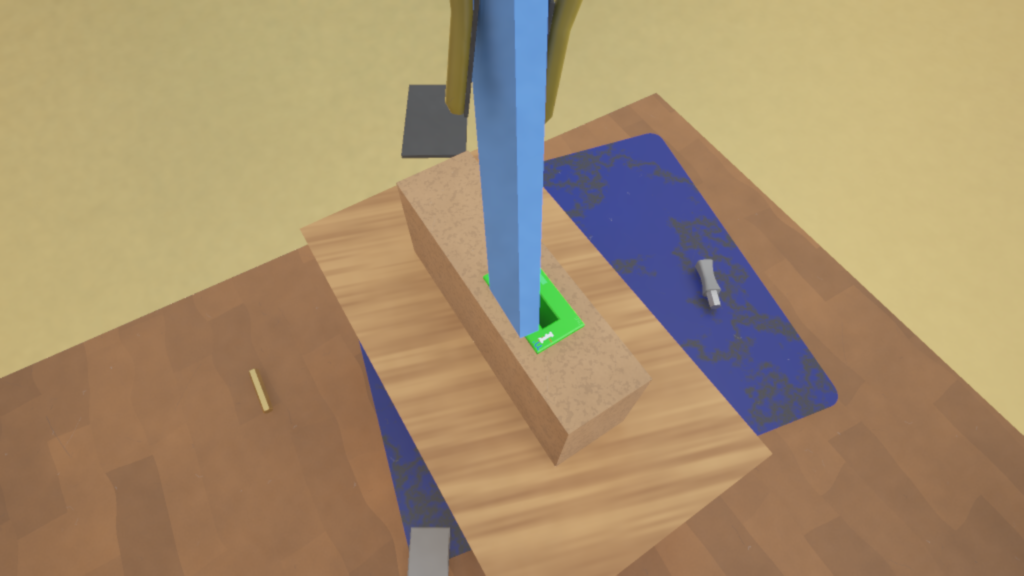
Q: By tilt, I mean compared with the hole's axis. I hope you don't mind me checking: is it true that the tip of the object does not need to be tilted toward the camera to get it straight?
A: Yes

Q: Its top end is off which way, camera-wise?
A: Away from the camera.

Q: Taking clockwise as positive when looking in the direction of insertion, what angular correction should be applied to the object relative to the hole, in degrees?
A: -6°

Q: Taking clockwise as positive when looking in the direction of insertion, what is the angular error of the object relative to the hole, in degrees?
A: 6°

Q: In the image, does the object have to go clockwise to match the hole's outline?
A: No.

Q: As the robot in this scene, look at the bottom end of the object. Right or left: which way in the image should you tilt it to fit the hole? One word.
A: left

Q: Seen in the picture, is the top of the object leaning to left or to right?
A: left

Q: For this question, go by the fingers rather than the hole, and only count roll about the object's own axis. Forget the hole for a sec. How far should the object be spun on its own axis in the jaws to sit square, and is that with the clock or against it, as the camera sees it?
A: 26 degrees with the clock

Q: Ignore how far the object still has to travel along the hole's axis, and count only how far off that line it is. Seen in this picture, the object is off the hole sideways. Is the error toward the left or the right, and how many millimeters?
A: Toward the left, 5.7 mm

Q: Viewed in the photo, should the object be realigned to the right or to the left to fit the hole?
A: Right

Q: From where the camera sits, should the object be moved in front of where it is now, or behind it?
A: behind

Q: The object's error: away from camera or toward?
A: Toward the camera.
